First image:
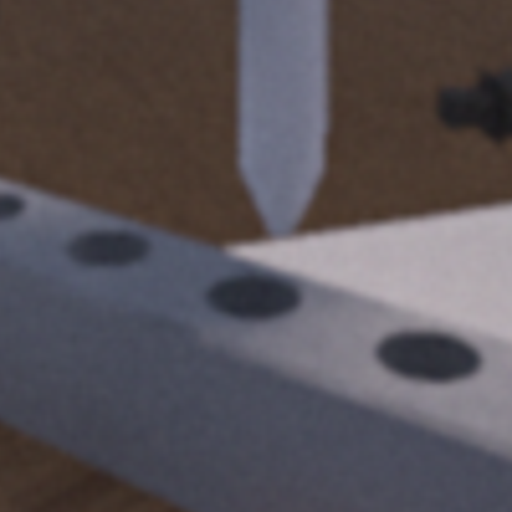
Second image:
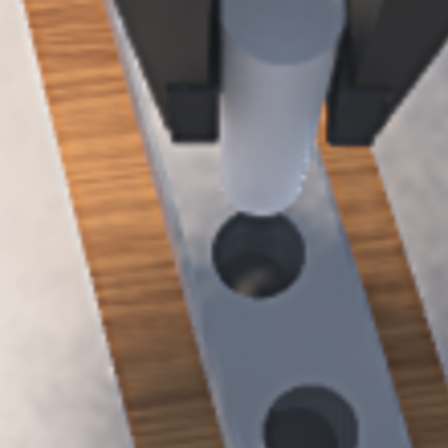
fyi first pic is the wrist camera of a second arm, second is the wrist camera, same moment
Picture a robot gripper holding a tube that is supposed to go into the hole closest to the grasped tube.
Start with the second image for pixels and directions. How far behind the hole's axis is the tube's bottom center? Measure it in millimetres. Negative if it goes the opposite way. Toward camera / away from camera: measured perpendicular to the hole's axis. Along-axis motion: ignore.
6.6
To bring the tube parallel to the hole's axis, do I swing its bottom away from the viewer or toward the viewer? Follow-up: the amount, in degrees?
1 deg toward
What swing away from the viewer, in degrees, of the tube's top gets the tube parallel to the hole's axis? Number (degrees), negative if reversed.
1
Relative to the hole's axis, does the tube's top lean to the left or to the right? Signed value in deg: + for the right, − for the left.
0
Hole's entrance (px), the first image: (253, 296)
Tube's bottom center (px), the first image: (281, 234)
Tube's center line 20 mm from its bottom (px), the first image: (281, 131)
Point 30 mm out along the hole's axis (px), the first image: (255, 150)
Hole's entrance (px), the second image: (258, 252)
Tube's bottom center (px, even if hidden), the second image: (258, 196)
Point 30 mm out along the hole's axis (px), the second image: (266, 207)
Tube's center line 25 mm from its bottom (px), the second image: (264, 153)
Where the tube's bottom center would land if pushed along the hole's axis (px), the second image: (255, 219)
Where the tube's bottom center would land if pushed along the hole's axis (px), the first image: (279, 308)
